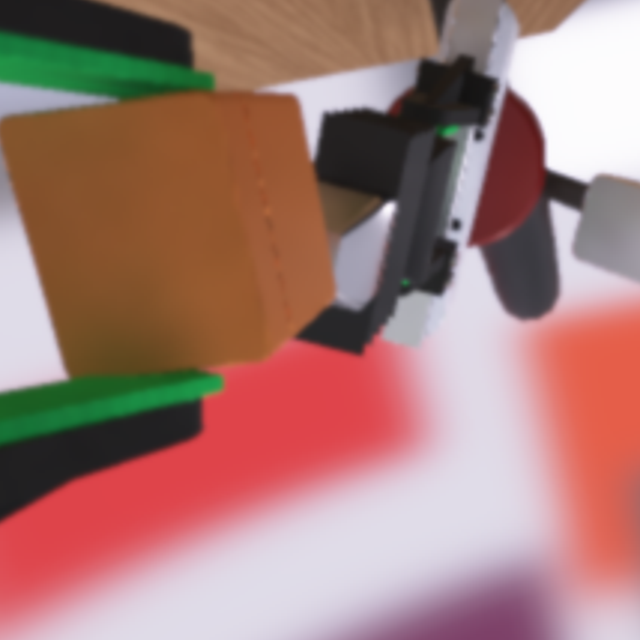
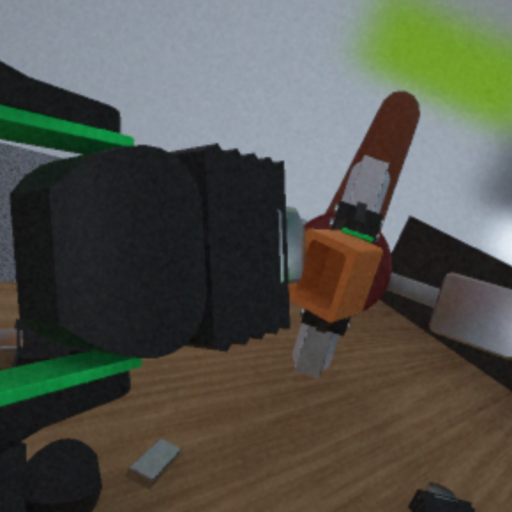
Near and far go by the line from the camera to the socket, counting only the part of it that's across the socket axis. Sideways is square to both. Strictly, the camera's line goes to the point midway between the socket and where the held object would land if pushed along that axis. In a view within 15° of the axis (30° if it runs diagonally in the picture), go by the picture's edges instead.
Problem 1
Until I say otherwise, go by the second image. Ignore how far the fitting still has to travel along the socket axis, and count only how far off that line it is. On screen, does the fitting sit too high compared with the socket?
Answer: Yes
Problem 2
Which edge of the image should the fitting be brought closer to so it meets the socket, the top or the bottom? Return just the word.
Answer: bottom
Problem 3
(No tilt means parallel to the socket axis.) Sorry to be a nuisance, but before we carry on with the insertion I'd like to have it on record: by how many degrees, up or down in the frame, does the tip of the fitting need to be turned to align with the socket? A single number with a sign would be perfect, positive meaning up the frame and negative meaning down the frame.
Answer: -2°
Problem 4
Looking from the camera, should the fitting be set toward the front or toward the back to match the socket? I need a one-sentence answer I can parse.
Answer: It should be set toward the back.
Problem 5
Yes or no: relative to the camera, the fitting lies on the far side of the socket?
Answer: No
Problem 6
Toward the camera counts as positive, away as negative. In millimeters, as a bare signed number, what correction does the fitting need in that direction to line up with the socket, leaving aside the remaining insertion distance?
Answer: -6
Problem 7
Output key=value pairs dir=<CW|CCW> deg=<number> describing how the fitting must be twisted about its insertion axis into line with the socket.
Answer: dir=CW deg=22
